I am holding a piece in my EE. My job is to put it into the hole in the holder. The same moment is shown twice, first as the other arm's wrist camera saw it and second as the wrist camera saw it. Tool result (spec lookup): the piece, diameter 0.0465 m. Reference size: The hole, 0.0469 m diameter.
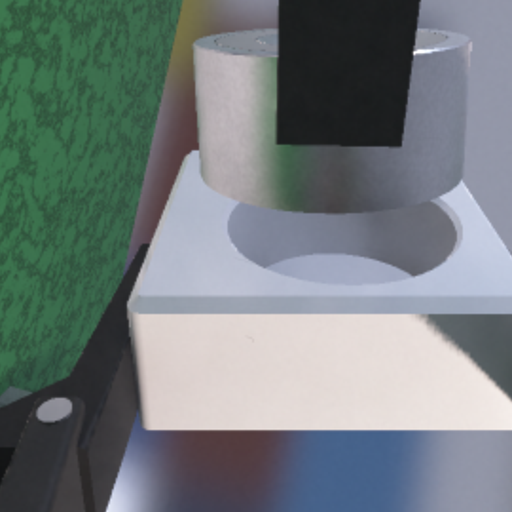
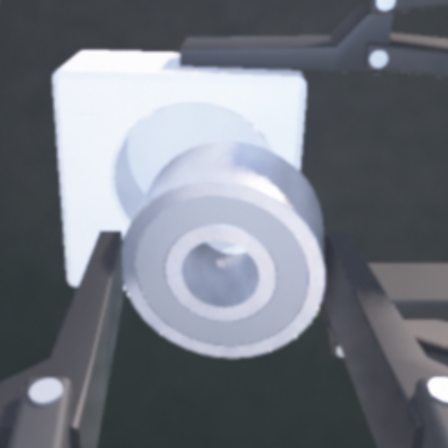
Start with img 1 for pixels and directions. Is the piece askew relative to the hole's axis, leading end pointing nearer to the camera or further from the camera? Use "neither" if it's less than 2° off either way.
nearer
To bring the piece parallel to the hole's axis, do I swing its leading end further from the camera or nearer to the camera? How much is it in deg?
further, 5°
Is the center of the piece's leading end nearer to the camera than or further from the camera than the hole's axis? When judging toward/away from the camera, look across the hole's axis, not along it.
nearer
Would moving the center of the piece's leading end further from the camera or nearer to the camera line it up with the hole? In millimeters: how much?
further, 11 mm
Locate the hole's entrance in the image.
(340, 217)
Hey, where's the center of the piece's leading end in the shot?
(329, 165)
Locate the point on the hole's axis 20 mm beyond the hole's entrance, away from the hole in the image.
(343, 125)
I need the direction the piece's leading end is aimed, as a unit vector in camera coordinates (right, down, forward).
[0.02, 0.96, 0.27]
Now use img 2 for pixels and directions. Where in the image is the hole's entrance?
(194, 184)
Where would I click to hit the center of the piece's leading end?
(231, 224)
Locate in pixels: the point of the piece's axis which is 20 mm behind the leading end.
(221, 267)
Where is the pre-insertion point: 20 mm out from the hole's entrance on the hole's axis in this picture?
(188, 217)
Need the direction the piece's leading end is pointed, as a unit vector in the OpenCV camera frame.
[0.16, -0.36, 0.92]
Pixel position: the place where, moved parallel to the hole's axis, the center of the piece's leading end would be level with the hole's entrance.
(232, 196)
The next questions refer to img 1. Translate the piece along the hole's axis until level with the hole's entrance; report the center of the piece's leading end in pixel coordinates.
(327, 244)
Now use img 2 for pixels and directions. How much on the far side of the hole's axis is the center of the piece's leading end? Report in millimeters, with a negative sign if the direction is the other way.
3
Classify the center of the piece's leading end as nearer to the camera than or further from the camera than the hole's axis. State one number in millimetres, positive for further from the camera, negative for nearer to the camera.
3
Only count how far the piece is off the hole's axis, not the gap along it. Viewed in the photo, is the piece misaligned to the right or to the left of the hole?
Right
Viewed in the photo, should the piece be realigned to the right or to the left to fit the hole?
Left
